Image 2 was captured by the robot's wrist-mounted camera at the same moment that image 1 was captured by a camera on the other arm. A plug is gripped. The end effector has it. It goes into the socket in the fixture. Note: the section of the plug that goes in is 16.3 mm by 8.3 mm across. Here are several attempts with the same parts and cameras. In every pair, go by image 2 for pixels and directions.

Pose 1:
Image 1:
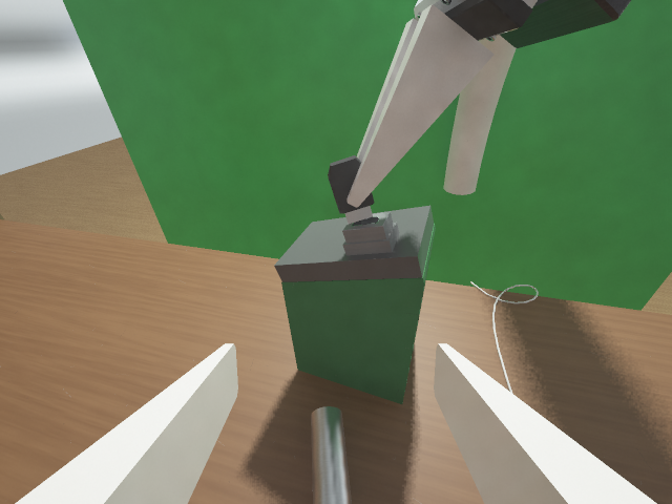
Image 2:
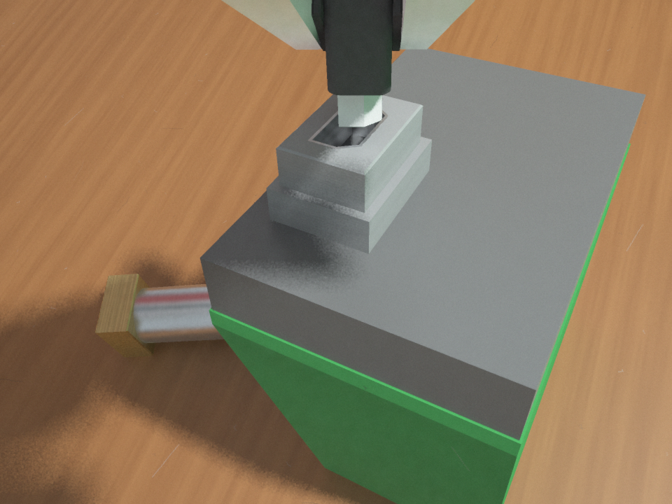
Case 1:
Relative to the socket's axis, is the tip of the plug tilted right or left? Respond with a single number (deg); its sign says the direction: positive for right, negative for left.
1
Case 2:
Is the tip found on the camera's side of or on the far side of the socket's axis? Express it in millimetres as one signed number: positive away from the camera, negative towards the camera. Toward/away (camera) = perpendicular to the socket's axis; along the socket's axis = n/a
3.3

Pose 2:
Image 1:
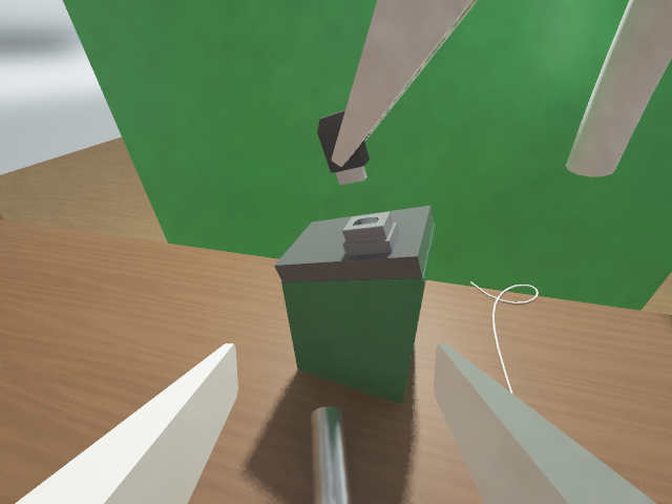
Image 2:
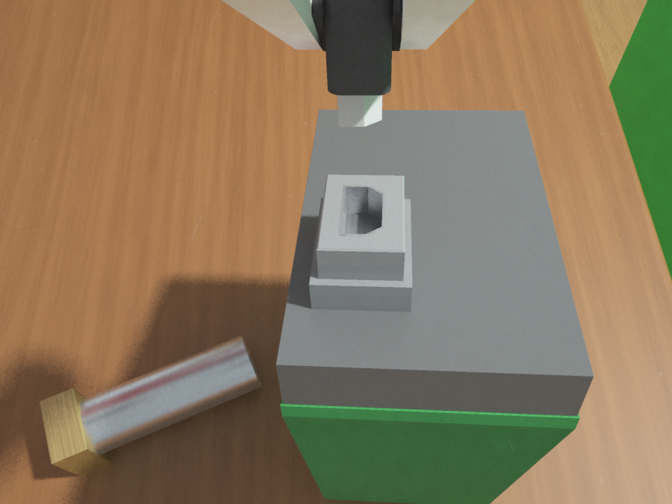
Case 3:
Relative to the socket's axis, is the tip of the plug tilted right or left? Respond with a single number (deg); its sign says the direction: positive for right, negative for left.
0
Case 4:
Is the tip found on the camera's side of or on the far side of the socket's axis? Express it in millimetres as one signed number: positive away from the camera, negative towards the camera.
0.0

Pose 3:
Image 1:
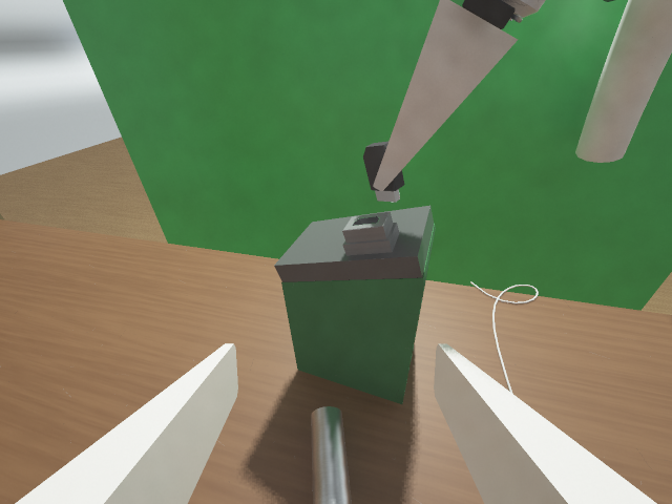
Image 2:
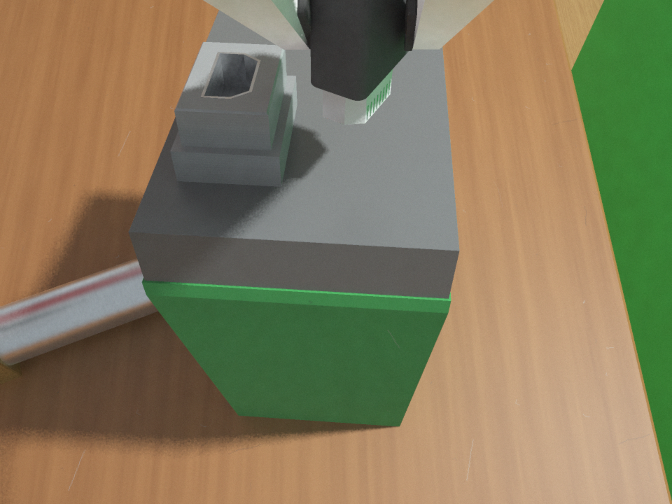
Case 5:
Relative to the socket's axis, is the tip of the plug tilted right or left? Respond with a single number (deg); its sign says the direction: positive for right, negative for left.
-1
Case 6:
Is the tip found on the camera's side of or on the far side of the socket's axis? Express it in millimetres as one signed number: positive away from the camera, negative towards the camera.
-13.6

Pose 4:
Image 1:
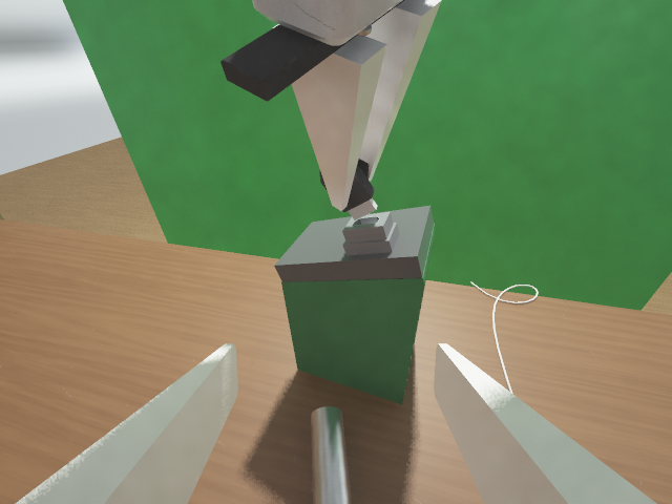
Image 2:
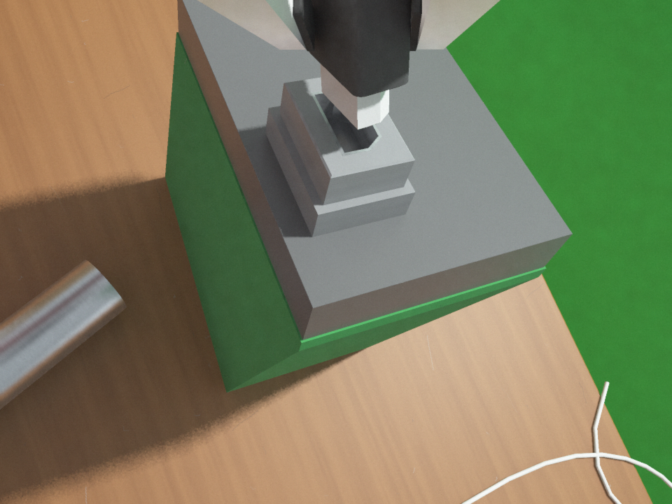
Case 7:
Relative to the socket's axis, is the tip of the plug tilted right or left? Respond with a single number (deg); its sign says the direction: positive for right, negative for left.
14
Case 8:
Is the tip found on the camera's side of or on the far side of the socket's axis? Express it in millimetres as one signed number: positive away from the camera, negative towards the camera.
-1.8

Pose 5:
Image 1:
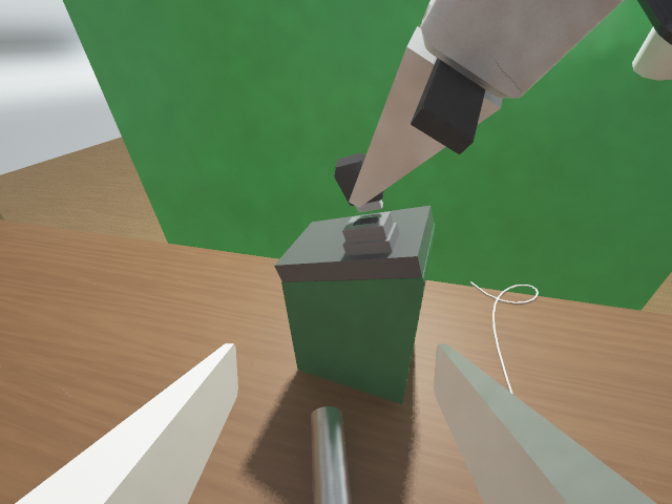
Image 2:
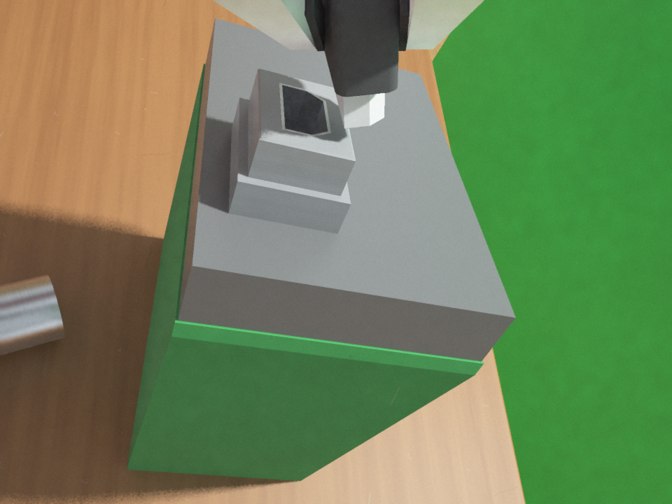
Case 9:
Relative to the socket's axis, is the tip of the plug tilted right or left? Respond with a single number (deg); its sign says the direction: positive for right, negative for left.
20
